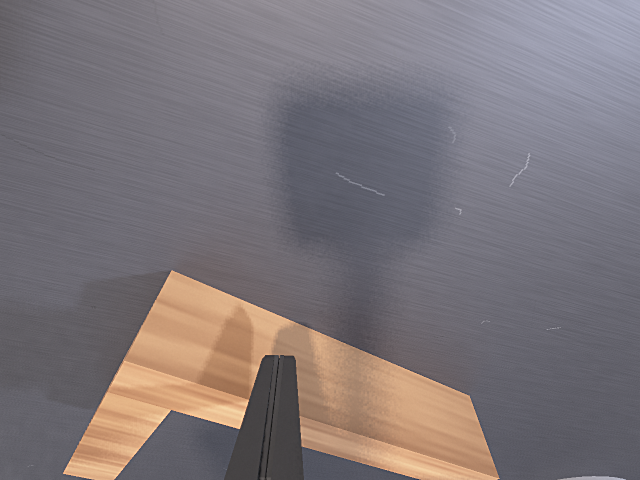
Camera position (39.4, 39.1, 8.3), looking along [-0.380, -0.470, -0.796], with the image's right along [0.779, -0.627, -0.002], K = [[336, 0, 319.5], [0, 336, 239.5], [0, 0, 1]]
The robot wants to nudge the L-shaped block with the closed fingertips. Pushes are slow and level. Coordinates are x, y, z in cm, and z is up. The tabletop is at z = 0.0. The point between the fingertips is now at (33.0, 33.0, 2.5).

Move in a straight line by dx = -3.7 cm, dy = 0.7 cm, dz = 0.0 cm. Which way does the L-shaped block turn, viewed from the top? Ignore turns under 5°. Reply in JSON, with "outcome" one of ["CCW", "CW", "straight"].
{"outcome": "CCW"}

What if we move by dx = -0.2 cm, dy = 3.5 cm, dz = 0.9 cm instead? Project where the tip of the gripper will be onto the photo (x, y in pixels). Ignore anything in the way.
(164, 327)

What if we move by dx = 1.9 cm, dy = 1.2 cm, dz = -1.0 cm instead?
(304, 283)

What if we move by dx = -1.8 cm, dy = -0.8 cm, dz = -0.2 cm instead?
(258, 383)

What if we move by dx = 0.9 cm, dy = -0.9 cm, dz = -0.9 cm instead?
(323, 336)
